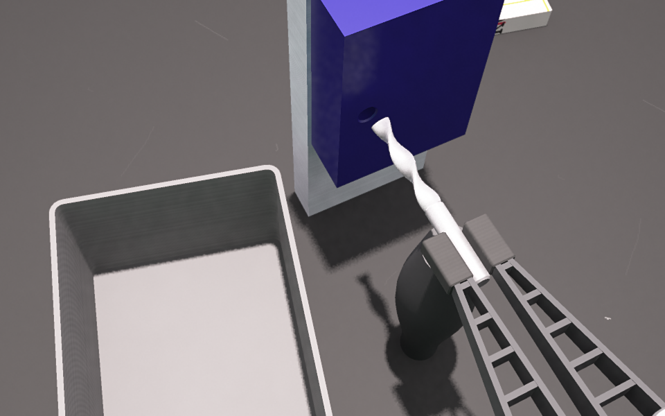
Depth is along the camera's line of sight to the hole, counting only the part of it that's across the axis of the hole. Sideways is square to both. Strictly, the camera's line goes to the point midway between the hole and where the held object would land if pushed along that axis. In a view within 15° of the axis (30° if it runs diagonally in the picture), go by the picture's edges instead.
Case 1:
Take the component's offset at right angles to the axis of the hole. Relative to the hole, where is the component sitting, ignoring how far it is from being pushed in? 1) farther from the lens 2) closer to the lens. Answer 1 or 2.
2
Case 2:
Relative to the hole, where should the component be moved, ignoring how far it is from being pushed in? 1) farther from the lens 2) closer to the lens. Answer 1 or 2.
1
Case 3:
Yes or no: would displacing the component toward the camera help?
No
